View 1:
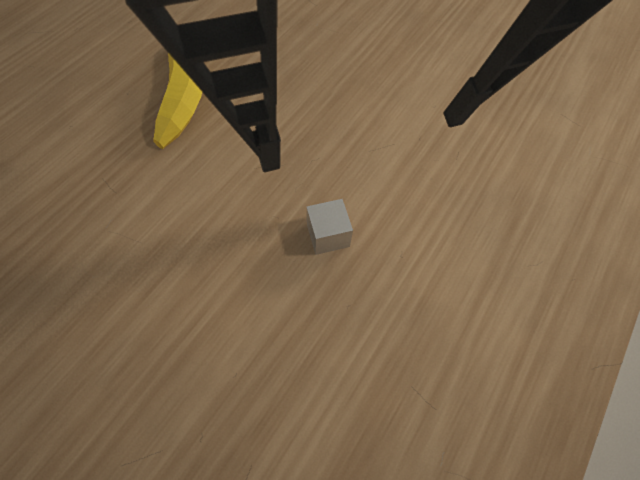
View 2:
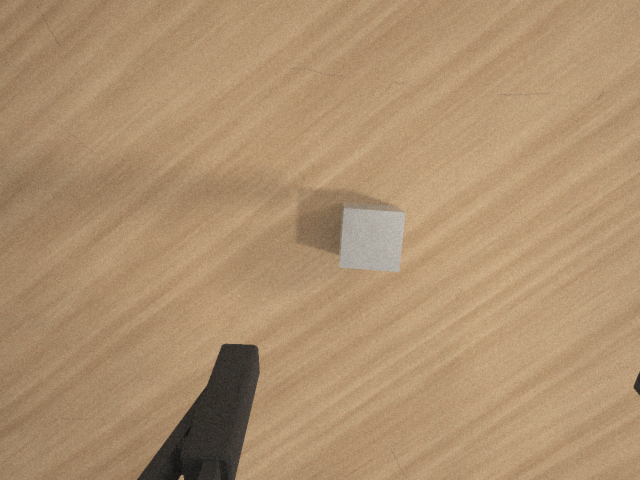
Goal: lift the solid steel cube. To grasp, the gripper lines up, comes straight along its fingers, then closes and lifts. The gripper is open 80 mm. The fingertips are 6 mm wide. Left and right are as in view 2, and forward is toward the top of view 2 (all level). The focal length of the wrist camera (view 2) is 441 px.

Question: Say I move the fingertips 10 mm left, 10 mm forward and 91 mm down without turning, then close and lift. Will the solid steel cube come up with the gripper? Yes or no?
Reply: Yes

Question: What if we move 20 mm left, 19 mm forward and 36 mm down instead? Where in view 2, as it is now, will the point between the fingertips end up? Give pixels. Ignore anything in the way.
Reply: (347, 244)

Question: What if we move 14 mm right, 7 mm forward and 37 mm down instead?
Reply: (462, 287)
